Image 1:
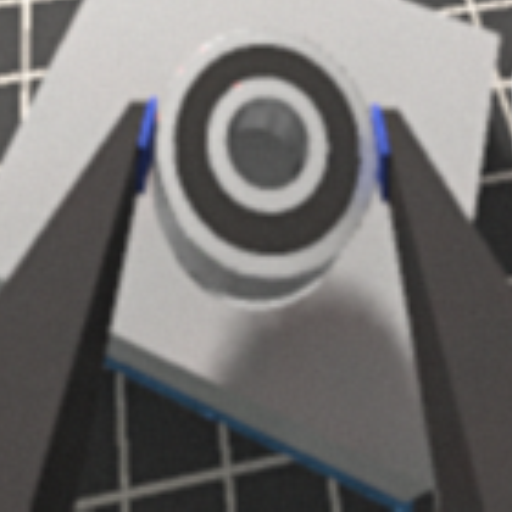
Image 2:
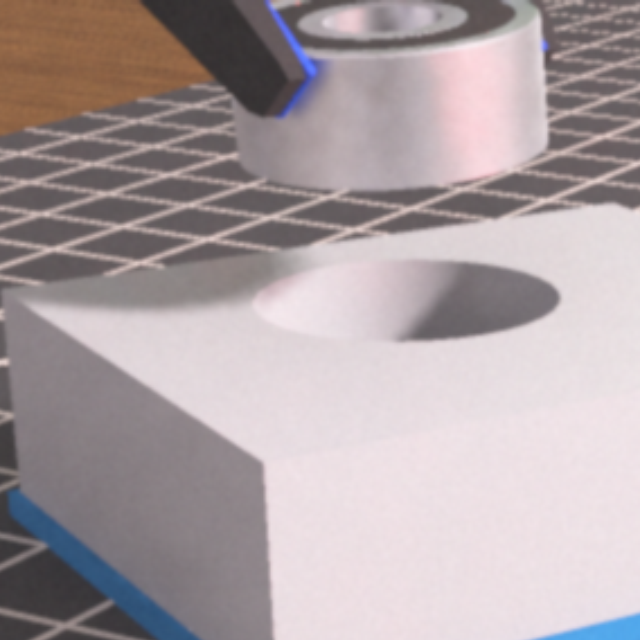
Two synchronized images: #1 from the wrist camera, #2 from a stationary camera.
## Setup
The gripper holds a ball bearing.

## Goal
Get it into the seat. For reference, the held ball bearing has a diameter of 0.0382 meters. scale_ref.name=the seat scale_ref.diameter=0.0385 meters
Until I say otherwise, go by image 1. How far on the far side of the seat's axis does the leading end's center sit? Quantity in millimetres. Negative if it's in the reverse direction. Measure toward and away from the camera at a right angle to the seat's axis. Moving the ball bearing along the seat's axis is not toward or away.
-2.7

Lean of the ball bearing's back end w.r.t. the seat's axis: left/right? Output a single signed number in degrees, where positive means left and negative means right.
-4

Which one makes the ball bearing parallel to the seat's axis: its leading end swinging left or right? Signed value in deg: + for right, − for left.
4

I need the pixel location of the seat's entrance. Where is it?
(256, 188)

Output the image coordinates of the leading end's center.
(255, 171)

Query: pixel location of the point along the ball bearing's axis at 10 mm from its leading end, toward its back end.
(263, 153)

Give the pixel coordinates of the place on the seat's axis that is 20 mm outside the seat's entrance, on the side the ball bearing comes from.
(262, 154)

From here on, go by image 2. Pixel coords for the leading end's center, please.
(394, 146)

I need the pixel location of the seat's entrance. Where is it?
(408, 298)

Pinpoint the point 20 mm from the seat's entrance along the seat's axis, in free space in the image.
(403, 142)

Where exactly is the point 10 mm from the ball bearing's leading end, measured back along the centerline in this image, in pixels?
(387, 67)

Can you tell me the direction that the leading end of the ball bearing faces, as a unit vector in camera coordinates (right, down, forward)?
[0.02, 0.91, 0.41]

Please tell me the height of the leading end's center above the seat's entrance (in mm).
18.9 mm

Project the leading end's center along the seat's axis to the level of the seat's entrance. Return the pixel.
(400, 293)

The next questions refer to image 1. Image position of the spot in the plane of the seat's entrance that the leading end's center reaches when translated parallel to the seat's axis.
(250, 202)

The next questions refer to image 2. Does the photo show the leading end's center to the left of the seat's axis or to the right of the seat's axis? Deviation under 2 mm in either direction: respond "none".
none

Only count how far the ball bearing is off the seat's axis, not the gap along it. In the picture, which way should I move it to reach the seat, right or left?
right
